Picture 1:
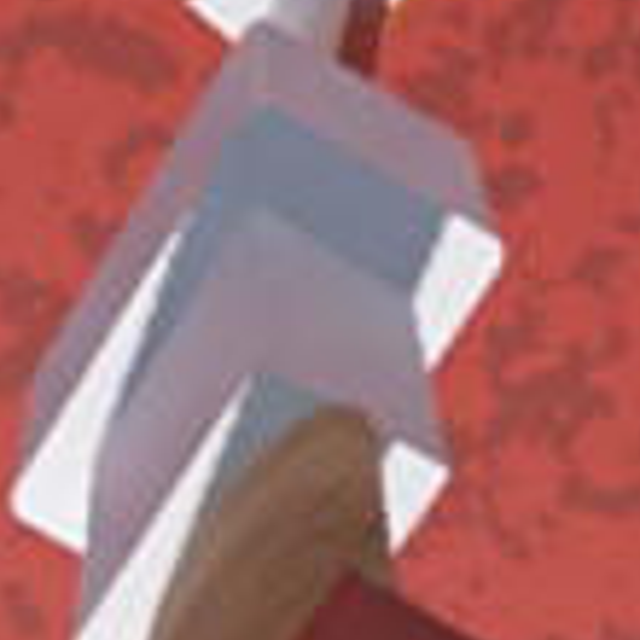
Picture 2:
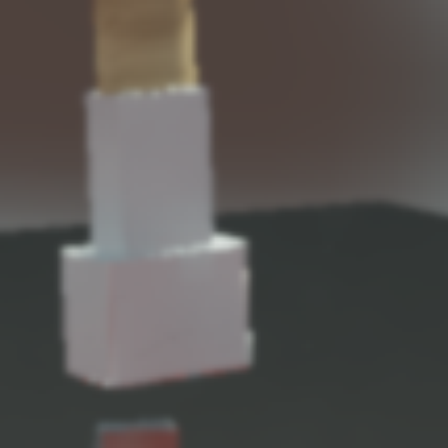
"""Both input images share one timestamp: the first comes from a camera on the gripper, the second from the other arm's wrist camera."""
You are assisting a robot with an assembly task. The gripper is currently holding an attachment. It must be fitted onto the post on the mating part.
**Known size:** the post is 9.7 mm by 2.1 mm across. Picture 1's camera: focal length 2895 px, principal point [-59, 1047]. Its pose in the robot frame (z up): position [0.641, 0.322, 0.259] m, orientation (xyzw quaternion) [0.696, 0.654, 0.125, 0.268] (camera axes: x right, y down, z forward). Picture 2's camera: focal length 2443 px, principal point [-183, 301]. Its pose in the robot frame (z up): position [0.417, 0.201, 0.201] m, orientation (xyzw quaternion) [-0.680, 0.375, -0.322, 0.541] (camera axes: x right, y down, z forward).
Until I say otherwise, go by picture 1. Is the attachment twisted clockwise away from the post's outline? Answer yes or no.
No
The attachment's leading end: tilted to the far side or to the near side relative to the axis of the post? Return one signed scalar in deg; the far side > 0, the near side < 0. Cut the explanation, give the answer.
2.7
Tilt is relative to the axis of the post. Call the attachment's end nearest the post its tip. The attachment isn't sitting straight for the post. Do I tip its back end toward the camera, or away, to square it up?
Away
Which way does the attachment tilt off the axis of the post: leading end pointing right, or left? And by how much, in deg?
Left, 5.2°
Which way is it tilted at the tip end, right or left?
left
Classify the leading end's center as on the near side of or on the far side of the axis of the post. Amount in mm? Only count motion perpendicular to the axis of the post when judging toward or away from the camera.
Far side, 3 mm
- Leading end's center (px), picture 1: [246, 271]
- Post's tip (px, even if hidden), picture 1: [278, 169]
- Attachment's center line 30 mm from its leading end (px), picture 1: [255, 525]
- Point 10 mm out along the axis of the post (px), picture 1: [259, 237]
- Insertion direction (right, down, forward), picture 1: [0.18, -0.54, 0.83]
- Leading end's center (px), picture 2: [157, 370]
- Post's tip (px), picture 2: [137, 423]
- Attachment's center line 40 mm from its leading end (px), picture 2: [144, 34]
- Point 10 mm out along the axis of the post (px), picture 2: [142, 341]
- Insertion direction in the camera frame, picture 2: [-0.03, 0.98, 0.21]
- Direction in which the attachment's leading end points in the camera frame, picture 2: [0.06, 0.98, 0.17]
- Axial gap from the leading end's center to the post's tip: 6 mm
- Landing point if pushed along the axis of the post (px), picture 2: [154, 420]
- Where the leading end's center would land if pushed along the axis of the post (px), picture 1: [258, 228]
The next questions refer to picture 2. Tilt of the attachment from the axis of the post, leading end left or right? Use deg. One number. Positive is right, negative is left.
5.7
